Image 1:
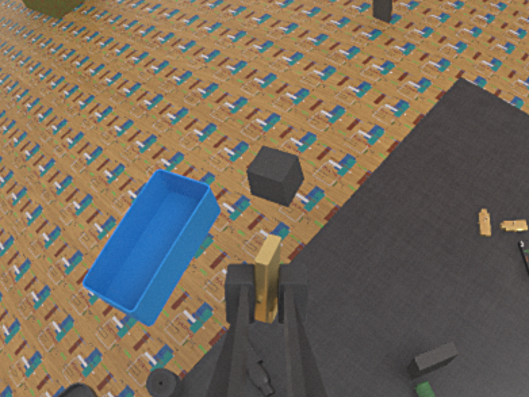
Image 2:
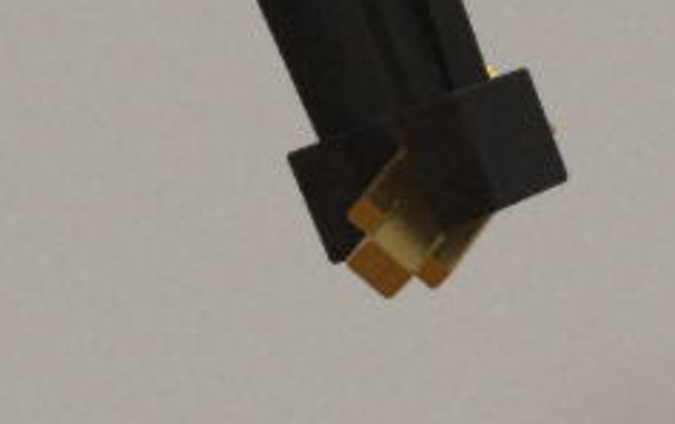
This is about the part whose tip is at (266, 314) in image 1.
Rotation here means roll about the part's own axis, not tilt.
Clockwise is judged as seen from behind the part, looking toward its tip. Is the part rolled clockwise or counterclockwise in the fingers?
Clockwise
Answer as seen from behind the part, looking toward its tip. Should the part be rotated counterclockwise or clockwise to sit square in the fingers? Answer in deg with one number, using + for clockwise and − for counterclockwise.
-20
